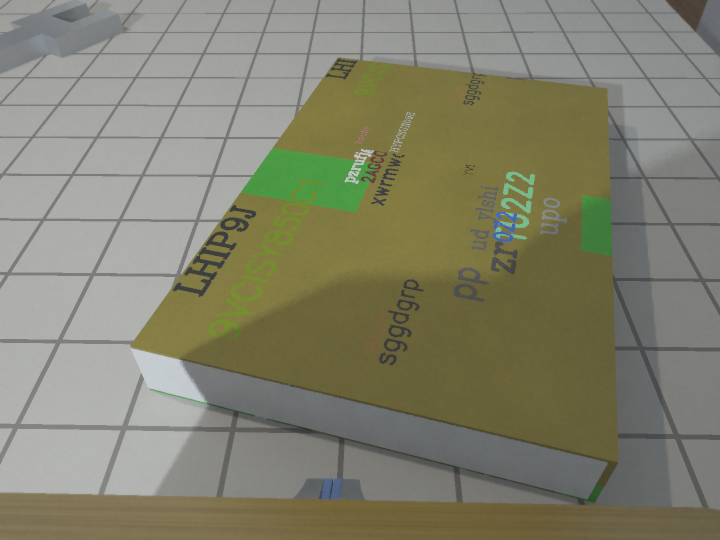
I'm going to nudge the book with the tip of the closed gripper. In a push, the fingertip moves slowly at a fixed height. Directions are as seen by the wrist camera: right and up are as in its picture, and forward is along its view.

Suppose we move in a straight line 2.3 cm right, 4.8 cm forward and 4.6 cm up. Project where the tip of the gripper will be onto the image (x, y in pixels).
(408, 298)

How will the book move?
It slides along with almost no turn.
